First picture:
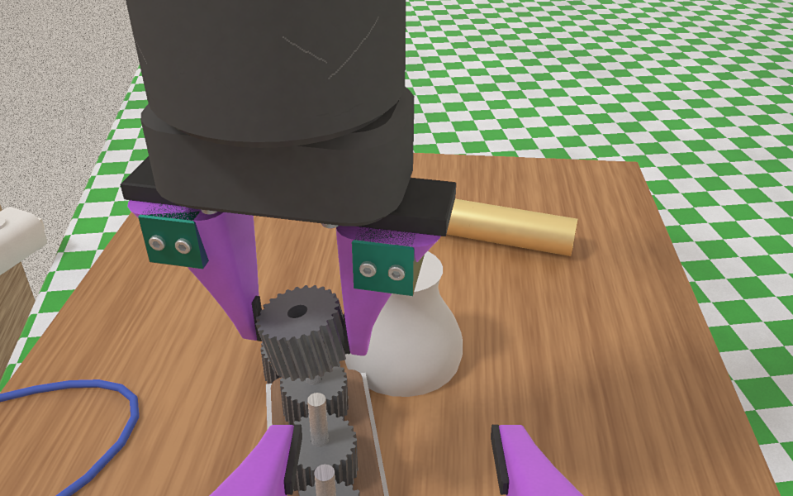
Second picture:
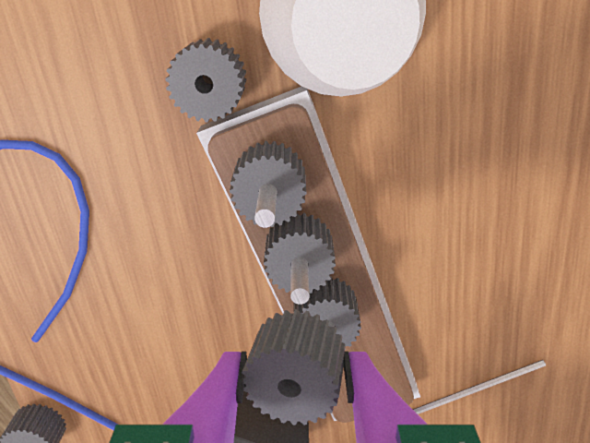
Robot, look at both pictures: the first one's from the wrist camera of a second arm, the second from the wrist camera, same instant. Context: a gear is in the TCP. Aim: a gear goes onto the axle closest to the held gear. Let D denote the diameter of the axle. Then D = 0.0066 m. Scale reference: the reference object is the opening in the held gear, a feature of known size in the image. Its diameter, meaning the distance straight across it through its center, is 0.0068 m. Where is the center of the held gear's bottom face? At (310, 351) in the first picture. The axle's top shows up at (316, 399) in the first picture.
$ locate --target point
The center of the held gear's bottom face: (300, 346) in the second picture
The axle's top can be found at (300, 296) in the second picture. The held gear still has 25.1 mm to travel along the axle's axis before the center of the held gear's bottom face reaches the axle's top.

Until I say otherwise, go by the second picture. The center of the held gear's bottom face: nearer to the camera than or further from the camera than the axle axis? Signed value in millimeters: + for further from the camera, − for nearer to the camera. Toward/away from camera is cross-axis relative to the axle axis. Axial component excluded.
+1.7

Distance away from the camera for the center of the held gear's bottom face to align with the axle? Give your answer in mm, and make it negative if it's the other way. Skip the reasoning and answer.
-1.7

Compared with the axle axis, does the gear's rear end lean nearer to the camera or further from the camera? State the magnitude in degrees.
further, 1 degree

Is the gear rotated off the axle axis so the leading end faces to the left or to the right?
right

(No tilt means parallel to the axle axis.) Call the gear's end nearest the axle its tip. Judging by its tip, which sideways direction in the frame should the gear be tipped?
Left

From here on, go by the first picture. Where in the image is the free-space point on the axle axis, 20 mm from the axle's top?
(313, 359)

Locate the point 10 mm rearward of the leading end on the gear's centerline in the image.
(303, 329)

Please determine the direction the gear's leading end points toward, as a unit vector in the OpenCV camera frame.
[0.18, 0.82, 0.55]

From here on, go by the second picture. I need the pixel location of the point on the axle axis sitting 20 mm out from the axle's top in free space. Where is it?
(300, 331)

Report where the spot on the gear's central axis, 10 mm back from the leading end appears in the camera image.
(294, 368)

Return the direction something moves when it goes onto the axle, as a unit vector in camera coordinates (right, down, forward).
[0.00, -0.43, 0.90]

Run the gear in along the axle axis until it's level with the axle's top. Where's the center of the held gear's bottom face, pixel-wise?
(300, 300)

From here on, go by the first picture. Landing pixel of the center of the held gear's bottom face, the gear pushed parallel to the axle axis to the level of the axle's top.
(315, 402)

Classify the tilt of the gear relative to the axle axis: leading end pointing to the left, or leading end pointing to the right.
right

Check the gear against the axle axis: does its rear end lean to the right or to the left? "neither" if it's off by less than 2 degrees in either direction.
left
